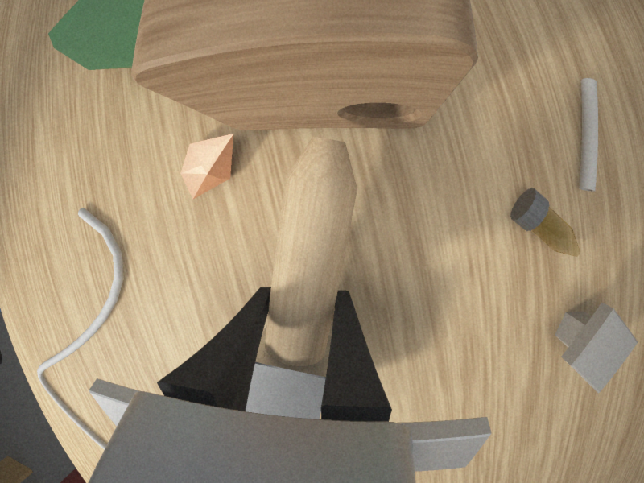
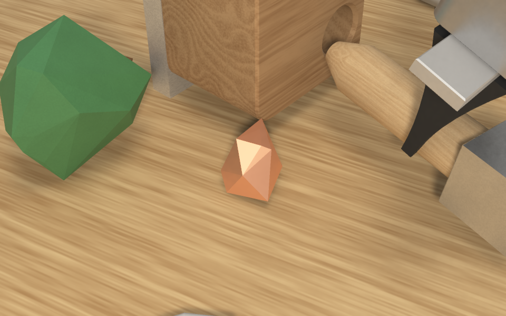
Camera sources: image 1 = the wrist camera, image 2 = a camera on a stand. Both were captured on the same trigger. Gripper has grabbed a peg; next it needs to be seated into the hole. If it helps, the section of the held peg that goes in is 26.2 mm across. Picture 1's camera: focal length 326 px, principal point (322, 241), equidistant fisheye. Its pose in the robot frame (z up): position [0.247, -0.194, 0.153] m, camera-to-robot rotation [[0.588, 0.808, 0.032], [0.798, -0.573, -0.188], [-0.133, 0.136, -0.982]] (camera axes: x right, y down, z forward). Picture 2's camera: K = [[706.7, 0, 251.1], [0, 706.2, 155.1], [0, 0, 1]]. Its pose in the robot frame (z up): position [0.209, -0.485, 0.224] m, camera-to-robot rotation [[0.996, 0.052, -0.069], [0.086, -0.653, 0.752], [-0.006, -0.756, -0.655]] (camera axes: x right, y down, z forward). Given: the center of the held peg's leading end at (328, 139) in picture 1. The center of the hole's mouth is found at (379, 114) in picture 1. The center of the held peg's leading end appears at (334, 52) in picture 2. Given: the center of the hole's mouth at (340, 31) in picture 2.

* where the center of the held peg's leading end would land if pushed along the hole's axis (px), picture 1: (329, 113)
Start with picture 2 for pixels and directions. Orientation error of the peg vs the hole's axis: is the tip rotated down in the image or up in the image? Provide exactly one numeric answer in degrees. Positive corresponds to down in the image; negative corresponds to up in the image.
-11
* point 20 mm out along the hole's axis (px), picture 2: (373, 45)
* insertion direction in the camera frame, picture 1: [0.01, -0.99, -0.14]
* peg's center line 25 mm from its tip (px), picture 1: (317, 207)
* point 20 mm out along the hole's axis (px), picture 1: (379, 168)
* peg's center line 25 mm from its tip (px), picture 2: (371, 79)
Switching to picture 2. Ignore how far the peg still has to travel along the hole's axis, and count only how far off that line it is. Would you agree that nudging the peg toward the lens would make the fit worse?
Yes
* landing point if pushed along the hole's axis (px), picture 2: (318, 44)
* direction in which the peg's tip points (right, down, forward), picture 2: [-0.62, -0.59, 0.52]
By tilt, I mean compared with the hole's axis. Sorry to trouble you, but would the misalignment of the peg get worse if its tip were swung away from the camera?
Yes
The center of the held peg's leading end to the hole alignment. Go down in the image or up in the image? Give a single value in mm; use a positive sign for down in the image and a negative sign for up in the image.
-10
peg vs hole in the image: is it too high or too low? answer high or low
low
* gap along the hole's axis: 10 mm
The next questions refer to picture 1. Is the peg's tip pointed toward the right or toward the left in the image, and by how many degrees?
Toward the right, 9°
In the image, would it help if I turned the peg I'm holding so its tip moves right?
No
